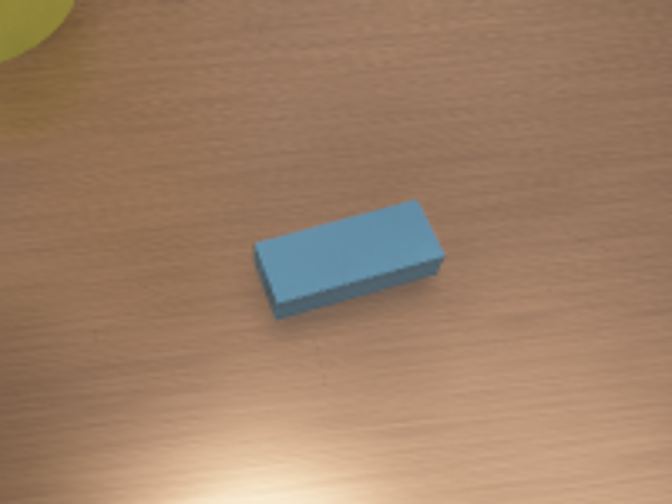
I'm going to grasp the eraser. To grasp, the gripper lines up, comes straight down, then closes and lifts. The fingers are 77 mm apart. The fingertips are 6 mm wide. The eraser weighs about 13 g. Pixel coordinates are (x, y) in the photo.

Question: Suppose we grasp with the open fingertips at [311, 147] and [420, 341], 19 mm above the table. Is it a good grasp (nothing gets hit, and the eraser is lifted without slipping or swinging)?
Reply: No.
